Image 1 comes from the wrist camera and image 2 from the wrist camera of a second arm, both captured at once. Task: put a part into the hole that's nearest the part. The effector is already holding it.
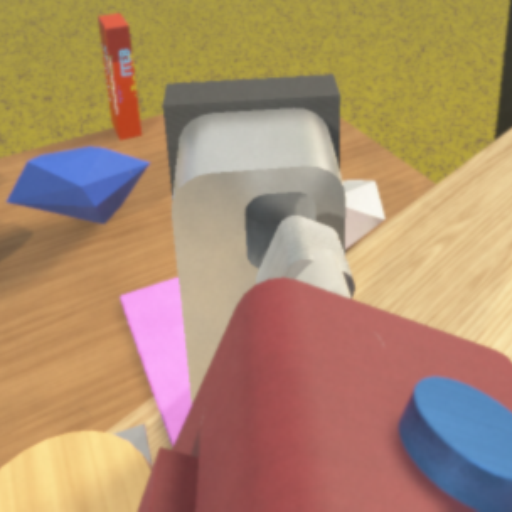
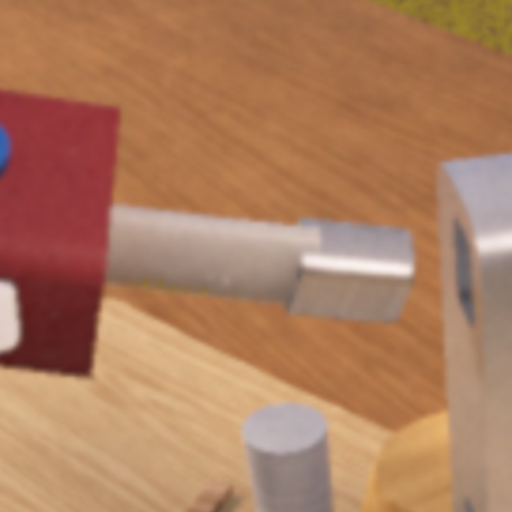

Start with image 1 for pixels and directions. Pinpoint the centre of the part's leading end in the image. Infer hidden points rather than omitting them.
[297, 258]
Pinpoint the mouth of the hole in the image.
[281, 231]
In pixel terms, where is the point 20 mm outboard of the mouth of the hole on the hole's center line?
[288, 294]
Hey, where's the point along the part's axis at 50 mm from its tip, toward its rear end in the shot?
[330, 421]
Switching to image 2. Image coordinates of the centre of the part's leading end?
[401, 276]
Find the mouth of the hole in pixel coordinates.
[463, 272]
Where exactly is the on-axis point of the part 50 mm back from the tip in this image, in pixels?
[135, 248]
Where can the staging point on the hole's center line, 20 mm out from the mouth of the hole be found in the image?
[360, 286]
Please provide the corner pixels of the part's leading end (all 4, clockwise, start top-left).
[410, 224], [416, 278], [393, 328], [388, 275]
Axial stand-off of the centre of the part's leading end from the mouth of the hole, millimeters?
12.4 mm
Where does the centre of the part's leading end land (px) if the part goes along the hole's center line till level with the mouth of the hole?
[466, 268]
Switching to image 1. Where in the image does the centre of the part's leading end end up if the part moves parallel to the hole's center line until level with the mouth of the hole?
[291, 222]
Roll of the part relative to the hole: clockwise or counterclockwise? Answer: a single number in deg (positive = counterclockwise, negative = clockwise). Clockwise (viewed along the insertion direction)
-26
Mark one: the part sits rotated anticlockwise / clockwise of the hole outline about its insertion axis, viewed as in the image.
clockwise
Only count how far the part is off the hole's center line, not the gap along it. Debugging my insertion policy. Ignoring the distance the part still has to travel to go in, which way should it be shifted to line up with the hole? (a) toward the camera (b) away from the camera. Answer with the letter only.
b
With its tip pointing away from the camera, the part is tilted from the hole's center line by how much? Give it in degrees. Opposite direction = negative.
14
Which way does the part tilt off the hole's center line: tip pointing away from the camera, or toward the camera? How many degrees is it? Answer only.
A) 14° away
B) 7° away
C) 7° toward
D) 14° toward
A
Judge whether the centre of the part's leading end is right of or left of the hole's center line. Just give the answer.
Right
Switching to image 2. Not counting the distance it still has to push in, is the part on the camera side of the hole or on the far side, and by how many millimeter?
On the camera side, 3.2 mm.
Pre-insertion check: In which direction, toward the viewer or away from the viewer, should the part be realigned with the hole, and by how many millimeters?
Away from the viewer, 3.2 mm
